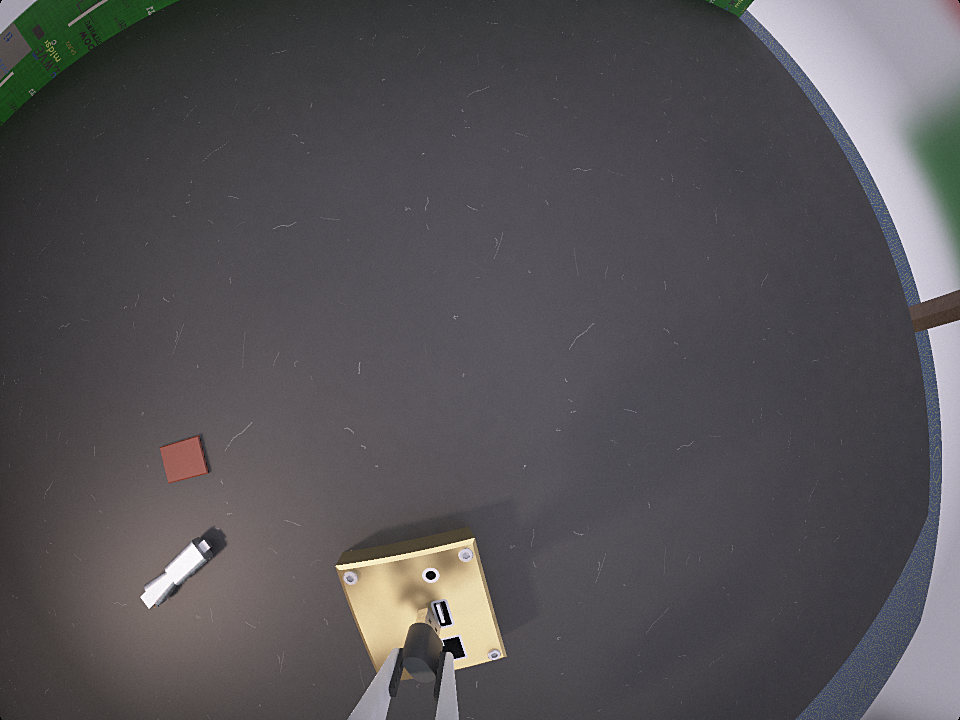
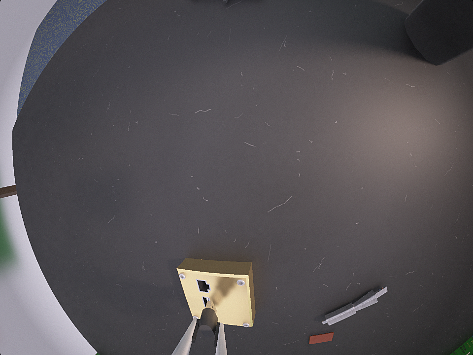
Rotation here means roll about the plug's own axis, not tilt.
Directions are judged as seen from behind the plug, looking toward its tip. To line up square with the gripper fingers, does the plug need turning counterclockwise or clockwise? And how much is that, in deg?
25° clockwise
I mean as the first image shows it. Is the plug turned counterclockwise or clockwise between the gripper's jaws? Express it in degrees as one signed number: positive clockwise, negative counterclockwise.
-25
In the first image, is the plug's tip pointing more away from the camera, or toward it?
Away
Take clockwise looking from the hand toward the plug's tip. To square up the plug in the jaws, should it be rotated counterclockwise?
No
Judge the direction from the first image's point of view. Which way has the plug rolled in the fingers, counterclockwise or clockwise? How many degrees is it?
25° counterclockwise
